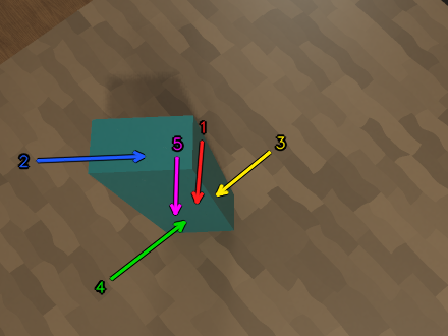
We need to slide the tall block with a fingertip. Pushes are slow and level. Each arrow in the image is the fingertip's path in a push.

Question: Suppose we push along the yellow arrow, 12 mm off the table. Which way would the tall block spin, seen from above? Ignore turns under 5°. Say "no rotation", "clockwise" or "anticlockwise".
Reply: clockwise
